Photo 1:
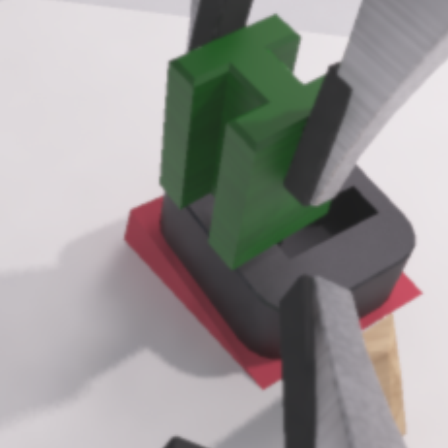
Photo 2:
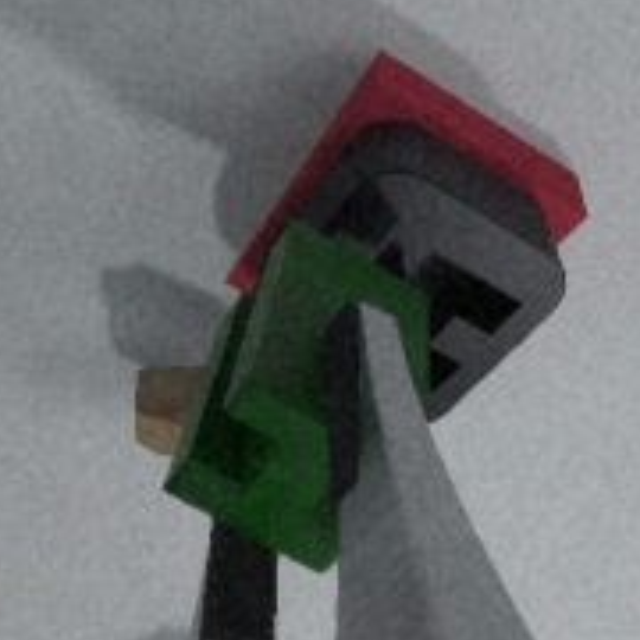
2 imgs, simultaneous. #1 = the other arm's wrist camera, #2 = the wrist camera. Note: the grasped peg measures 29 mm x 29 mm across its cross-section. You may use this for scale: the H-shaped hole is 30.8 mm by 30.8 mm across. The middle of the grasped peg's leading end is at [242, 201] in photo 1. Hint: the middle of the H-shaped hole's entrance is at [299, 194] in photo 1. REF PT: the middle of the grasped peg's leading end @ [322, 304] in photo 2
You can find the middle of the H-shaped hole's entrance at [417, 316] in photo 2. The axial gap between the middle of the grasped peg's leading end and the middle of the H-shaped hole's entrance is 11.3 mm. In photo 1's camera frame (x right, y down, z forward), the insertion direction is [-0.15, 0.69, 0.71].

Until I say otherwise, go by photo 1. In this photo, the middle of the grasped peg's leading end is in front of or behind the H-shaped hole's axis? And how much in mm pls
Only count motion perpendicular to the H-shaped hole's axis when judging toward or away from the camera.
in front, 18 mm
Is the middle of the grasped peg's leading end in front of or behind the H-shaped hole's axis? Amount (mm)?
in front, 18 mm
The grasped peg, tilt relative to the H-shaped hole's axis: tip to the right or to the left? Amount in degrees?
right, 2.1°
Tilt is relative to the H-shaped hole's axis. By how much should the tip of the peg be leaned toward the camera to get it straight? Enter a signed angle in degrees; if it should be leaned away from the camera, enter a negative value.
3.3°
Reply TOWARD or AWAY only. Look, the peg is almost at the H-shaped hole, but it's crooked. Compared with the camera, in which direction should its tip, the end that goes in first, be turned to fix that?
TOWARD
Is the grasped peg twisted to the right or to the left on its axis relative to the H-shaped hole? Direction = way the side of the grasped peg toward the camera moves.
right
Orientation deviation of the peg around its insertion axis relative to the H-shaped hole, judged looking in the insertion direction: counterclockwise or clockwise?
counterclockwise
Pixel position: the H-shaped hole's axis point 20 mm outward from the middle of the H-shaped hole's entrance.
[316, 142]
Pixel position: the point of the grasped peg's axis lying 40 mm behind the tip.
[264, 86]
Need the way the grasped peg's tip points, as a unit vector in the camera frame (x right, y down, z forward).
[-0.10, 0.66, 0.74]
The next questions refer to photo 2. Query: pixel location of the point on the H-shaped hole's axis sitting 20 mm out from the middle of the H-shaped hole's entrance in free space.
[422, 385]
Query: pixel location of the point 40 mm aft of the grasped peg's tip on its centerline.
[292, 465]
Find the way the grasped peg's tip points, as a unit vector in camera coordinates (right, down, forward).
[0.15, -0.44, 0.89]
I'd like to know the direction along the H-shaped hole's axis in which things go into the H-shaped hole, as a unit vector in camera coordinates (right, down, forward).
[0.09, -0.47, 0.88]
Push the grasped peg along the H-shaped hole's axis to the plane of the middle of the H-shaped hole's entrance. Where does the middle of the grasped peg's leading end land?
[325, 269]
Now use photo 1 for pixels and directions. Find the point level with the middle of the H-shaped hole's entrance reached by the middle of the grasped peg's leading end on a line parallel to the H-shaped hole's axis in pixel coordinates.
[234, 229]
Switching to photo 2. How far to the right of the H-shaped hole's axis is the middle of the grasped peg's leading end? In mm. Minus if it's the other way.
-19
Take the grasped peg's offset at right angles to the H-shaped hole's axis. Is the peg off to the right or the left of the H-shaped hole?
It's off to the left.
